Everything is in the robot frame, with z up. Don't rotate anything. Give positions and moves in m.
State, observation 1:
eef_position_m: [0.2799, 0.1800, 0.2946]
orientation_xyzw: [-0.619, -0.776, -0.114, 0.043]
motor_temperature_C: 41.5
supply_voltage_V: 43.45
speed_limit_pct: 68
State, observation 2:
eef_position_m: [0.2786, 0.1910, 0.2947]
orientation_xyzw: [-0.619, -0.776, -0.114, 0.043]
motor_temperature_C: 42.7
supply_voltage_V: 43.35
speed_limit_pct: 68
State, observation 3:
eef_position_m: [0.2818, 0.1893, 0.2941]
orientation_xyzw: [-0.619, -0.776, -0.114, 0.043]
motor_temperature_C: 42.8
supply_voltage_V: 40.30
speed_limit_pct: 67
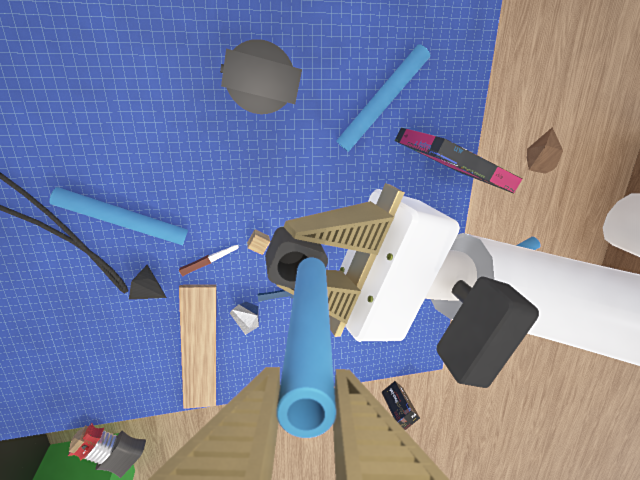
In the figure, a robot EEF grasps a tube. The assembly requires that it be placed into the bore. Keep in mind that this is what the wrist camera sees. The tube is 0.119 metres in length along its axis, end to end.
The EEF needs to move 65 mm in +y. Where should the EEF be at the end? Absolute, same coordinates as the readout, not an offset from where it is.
[0.2818, 0.2543, 0.2941]
